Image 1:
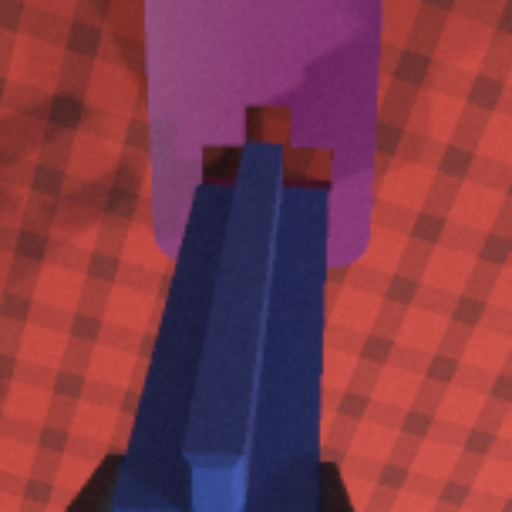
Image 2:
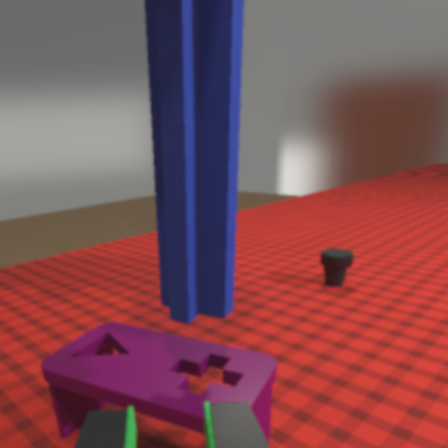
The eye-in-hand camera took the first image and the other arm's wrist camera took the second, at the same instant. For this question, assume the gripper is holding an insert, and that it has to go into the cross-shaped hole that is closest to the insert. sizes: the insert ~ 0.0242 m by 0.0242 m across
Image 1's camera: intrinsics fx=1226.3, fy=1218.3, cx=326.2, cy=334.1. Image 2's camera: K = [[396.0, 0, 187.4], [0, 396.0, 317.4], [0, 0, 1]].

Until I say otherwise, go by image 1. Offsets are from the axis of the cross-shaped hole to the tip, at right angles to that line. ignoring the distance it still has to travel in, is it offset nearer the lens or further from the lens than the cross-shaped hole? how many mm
nearer the lens, 3 mm
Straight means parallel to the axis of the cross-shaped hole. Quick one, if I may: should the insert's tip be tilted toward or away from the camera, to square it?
Away
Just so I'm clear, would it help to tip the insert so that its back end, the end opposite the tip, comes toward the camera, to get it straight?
Yes
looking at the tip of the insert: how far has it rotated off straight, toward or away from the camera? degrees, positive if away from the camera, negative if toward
-2.6°
